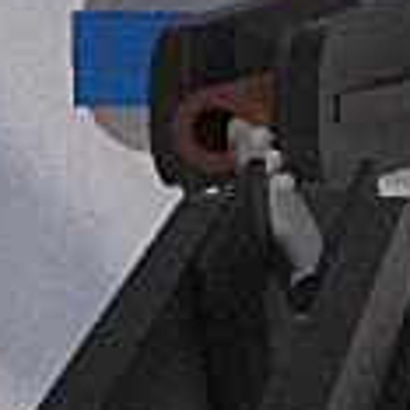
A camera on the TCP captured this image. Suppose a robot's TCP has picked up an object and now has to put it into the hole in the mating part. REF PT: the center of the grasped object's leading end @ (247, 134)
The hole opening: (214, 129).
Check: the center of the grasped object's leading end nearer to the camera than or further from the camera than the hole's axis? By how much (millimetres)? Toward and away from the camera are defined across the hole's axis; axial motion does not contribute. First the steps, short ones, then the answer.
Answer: Leading end at (247, 134), hole at (214, 129)
Gap along the axis ≈ 4.2 mm
Pushed straight in, it lands at (258, 130)
Its miss has a component of 41.1 px nearer to the camera
Scale that way ≈ 10.17 px/mm
Offset = 41.1 / 10.17 = 4.0 mm
Answer: 4.0 mm nearer

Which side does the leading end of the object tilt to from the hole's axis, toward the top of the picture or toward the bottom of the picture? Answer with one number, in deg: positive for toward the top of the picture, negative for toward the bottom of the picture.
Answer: 12

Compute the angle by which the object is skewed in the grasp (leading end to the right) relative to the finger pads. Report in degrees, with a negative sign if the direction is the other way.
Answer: -18

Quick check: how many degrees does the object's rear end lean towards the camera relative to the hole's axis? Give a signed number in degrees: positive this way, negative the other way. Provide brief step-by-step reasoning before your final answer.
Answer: Leading end at (247, 134)
50 mm back along its center line: (302, 265)
If it were straight, that would be at (71, 194)
The difference has a component of 180.5 px nearer to the camera
At about 13.65 px/mm, that's 180.5 / 13.65 = 13.2 mm
Its rear end leans asin(13.2 / 50) = 15° that way, so its leading end points further from the camera
Answer: 15
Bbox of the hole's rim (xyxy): [191, 106, 237, 152]
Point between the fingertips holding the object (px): (323, 259)
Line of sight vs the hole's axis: 16°
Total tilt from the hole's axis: 19°
